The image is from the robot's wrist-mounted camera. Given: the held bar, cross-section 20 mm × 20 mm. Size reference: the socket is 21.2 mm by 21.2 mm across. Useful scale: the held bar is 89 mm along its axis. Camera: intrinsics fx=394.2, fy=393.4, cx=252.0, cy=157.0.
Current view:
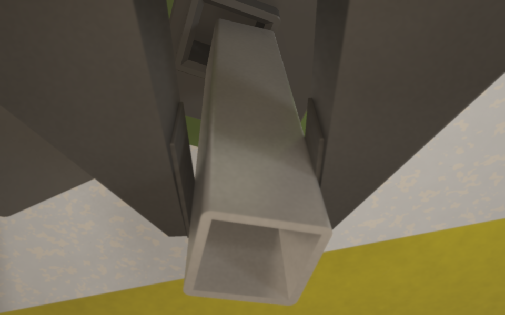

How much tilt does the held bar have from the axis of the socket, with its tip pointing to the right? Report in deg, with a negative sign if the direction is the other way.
-1
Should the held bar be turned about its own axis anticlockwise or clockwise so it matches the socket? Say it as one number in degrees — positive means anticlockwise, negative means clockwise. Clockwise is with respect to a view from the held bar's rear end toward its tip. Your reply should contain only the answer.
-6
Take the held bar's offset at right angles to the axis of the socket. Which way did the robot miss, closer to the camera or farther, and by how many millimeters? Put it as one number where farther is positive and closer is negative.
+2.1 mm
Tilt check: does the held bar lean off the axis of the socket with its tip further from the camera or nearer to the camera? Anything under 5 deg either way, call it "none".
none
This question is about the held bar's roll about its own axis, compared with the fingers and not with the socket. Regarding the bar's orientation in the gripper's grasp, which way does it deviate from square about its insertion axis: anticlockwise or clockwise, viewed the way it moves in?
Clockwise
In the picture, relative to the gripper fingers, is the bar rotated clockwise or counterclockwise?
It's rotated clockwise.
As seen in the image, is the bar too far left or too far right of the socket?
Too far right
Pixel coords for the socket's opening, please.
(225, 44)
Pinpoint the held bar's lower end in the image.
(239, 53)
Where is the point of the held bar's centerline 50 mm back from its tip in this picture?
(244, 131)
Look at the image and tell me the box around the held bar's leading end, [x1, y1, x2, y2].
[205, 17, 275, 85]
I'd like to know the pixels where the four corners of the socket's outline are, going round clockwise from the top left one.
(204, 4), (265, 26), (244, 80), (187, 62)
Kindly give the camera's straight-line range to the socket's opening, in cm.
14.0 cm
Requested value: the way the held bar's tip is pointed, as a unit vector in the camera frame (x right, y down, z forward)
[-0.05, -0.59, 0.81]
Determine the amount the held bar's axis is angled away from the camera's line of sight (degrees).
21 deg
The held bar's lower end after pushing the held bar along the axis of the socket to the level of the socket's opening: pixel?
(239, 50)
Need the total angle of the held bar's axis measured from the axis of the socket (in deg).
3 deg
